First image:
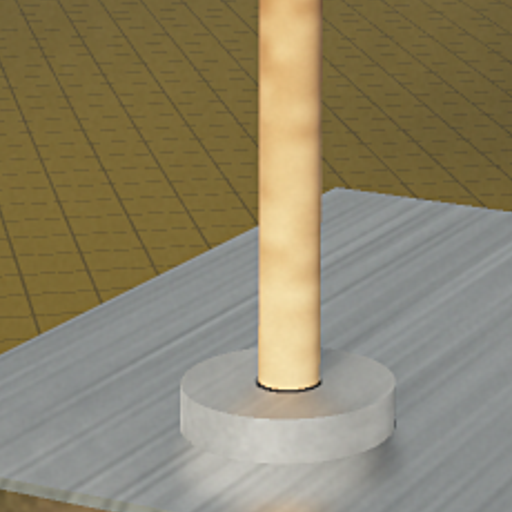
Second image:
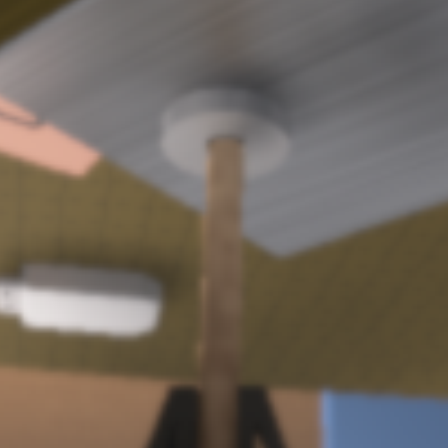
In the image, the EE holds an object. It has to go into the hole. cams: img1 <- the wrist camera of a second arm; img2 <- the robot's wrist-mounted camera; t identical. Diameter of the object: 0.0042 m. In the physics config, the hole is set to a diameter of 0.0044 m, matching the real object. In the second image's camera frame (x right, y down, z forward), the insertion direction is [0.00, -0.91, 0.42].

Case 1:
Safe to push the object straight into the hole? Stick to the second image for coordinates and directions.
Yes. It's lined up and straight, so slide it straight in.
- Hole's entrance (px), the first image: (288, 381)
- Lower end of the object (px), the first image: (289, 379)
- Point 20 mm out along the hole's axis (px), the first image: (291, 101)
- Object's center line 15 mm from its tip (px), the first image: (290, 170)
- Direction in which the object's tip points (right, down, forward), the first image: [-0.04, 0.97, 0.22]
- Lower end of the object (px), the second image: (225, 148)
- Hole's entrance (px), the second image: (225, 146)
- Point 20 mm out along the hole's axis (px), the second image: (221, 305)
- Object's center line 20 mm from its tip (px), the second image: (221, 306)
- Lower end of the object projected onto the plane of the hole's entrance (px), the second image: (225, 147)
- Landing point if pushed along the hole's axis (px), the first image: (289, 381)
